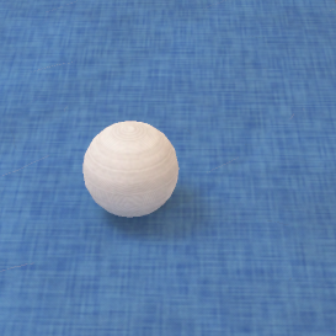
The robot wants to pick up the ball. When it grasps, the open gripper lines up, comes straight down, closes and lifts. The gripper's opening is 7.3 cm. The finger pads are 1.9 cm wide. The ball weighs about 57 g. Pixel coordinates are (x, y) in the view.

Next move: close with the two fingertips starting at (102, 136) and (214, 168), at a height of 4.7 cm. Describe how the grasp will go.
A finger hits the ball on the way in.
